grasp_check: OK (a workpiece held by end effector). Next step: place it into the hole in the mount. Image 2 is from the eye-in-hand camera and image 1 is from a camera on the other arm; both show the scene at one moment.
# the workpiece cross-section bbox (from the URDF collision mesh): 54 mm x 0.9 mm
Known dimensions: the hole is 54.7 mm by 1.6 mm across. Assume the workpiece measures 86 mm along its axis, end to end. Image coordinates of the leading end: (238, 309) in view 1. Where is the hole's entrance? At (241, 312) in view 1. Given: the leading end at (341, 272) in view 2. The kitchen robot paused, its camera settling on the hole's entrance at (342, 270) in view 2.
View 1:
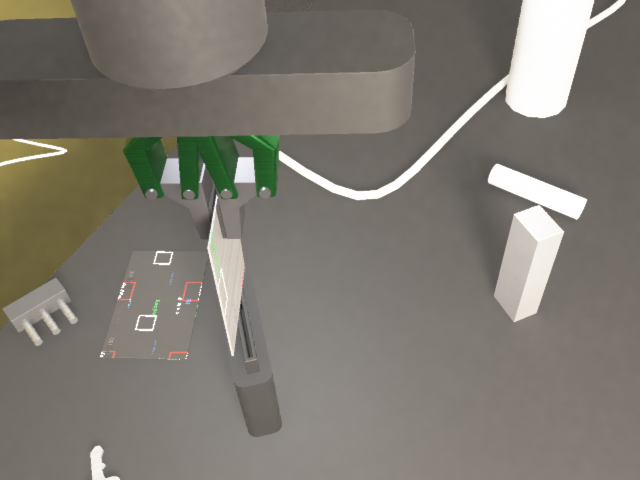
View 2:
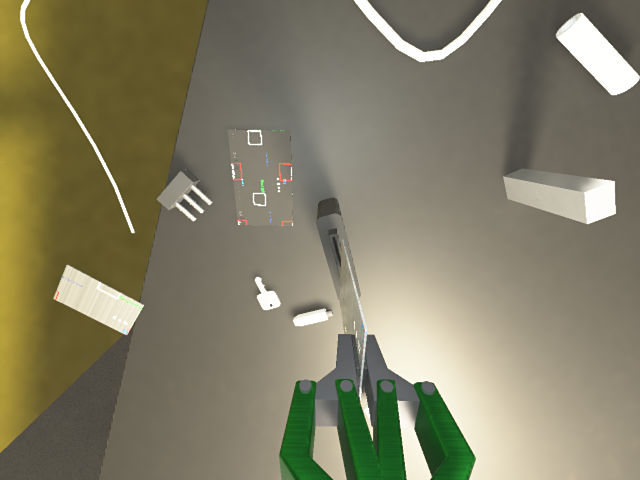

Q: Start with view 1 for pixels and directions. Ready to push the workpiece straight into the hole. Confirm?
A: No. Swing the workpiece's rear end 3° farther from the camera, pivoting on its leading end. Twist it 15° counterclockwise, as seen from its rear end. Move the workpiece 1.1 mm right. Then guide it straight in.
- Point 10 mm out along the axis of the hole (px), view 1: (238, 300)
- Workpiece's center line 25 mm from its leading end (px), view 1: (233, 281)
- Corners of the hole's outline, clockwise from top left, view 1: (232, 273), (235, 273), (251, 354), (248, 355)
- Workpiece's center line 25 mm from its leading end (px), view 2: (345, 292)
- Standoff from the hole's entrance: 2.3 mm
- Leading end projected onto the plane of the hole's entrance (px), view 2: (340, 270)
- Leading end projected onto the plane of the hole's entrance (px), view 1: (239, 312)

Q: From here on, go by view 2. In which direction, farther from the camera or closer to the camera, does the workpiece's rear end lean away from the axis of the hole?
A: Farther

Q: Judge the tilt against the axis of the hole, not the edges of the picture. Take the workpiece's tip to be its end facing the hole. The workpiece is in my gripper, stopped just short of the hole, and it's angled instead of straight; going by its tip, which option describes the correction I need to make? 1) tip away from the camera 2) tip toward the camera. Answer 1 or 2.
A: 1
